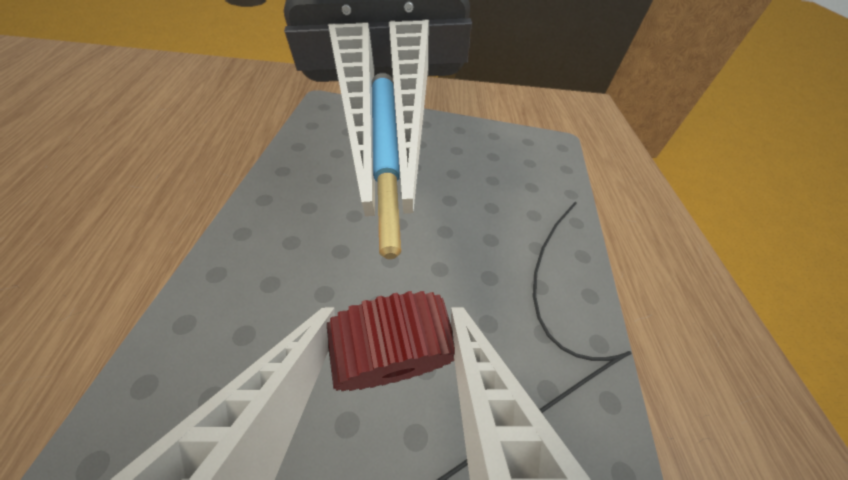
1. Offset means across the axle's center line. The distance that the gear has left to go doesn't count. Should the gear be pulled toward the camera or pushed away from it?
pulled

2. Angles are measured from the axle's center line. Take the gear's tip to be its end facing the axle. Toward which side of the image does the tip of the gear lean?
Left

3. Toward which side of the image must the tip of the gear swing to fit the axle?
Right

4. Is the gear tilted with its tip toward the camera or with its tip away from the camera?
It's tilted 4° with its tip toward the camera.

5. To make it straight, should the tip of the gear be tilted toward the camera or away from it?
The tip should be tilted 4° away from the camera.

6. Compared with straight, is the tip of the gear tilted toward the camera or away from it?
The tip is tilted 4° toward the camera.

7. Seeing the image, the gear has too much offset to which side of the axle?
The left

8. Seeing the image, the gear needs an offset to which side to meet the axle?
The right

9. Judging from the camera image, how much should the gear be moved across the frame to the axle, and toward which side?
2.2 mm toward the right
